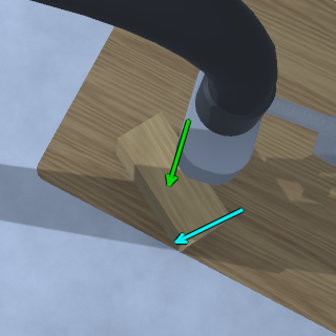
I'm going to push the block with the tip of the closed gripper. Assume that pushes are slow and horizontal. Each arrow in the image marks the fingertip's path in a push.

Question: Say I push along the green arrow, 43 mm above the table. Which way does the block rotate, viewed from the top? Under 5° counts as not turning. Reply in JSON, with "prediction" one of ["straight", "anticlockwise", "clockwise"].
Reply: {"prediction": "anticlockwise"}
